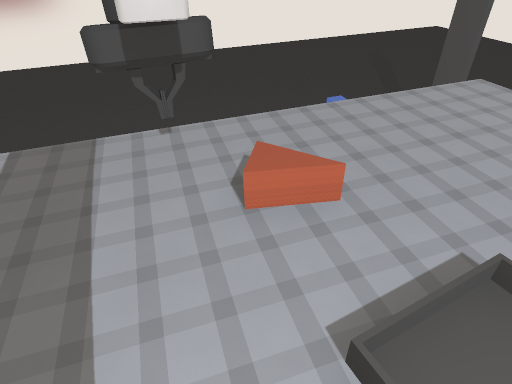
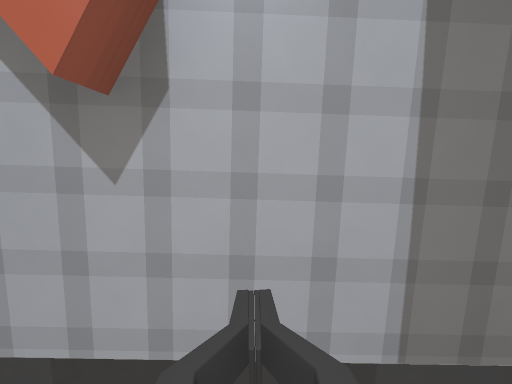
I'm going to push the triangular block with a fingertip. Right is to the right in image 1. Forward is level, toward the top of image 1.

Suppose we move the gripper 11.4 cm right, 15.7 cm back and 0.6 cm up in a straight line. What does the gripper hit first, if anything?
Nothing
